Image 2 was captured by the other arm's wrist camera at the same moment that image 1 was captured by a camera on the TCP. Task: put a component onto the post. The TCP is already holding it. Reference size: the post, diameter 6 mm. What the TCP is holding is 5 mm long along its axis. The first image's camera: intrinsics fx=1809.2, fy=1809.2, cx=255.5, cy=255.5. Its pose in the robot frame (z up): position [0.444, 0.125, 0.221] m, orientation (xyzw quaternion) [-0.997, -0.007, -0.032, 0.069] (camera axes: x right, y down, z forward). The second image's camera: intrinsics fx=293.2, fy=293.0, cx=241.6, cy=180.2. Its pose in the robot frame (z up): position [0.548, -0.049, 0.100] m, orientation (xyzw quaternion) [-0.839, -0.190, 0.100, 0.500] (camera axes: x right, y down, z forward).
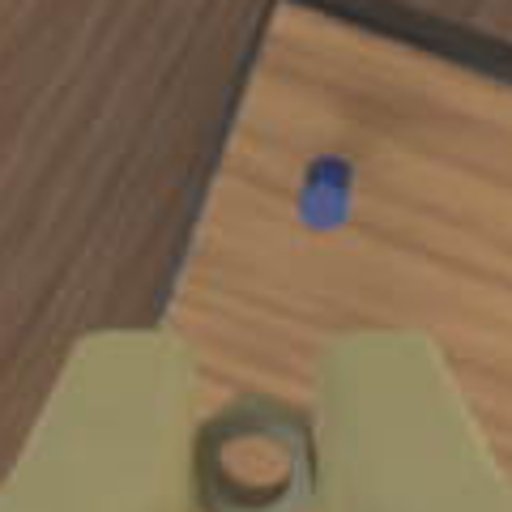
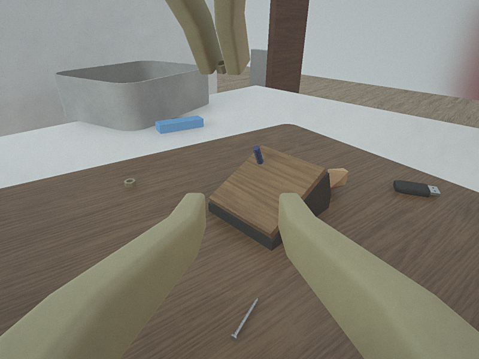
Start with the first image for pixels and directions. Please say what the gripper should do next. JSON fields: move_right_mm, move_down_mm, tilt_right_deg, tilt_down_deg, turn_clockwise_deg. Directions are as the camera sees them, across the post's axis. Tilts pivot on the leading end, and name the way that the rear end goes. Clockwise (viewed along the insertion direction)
{"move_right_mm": 2.0, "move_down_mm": -3.9, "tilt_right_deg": 2, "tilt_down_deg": 0, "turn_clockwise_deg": 0}
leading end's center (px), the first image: (257, 450)
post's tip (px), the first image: (322, 208)
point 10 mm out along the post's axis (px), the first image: (318, 228)
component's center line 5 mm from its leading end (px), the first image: (250, 473)
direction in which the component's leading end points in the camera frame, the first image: [0.11, -0.25, 0.96]
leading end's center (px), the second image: (225, 70)
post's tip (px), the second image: (255, 147)
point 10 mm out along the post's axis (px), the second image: (252, 138)
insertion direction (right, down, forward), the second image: [0.27, 0.66, 0.70]
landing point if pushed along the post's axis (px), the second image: (251, 150)
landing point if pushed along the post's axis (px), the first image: (305, 238)
